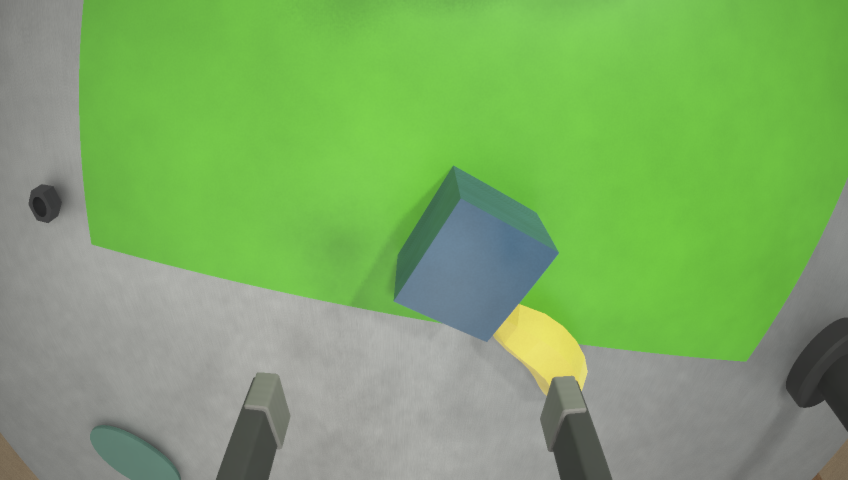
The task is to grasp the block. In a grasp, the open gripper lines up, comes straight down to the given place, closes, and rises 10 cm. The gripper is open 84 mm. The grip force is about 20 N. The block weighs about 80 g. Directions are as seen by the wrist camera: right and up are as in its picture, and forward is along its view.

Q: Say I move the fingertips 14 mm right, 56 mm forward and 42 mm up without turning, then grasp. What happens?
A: It's held firmly, and lifts cleanly.
